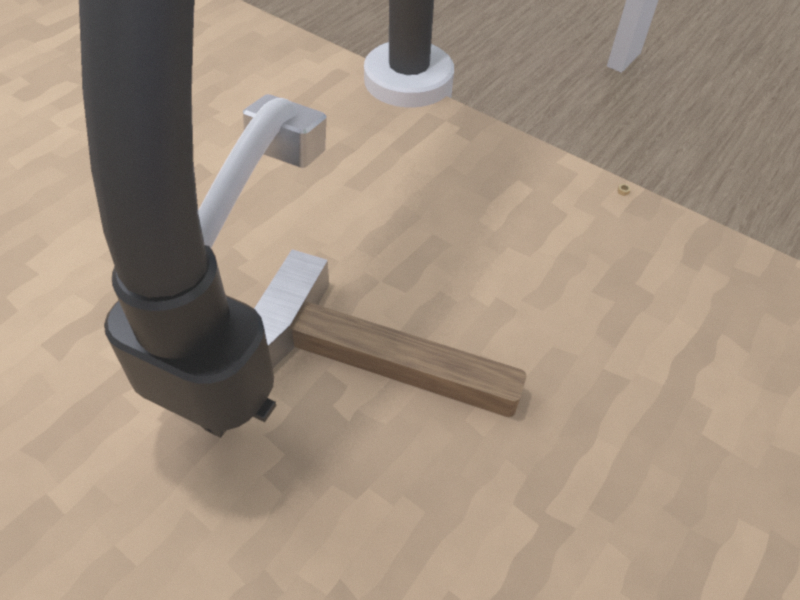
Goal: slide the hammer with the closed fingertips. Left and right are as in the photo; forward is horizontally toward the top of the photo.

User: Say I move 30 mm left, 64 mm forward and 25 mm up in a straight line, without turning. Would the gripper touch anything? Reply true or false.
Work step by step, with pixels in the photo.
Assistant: Path of the gripper's tip: (219, 426) to (183, 325)
Height above the table: 5 mm to 29 mm
Nothing is in the way.
Answer: false
